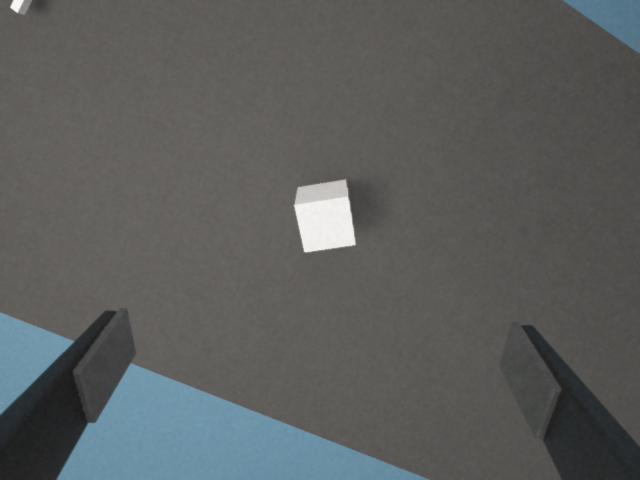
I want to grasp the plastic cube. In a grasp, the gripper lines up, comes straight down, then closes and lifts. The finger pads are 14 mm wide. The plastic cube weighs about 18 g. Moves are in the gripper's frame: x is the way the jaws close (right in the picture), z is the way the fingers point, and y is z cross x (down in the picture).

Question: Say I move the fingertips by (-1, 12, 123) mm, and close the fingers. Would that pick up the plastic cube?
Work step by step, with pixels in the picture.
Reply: Open fingertips: (230, 198) and (410, 204)
Their height above the table: 21 mm
Way in: clear.
The fingers overlap it by 6 mm from their tips.
Width at the pads: 28 mm
Once gripped, the pads press on it about 5° from head-on.
Weight: about 18 g
Center of mass: (325, 215), 10 mm horizontally from the middle of where it's gripped
The pads can hold that.
Answer: Yes.

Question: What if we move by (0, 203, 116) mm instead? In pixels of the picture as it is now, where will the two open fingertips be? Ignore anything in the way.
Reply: (247, 461) and (380, 466)

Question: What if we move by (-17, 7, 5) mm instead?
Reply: (78, 339) and (425, 351)

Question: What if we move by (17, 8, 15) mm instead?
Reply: (216, 321) and (538, 332)

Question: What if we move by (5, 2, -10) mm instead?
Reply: (135, 366) and (539, 381)
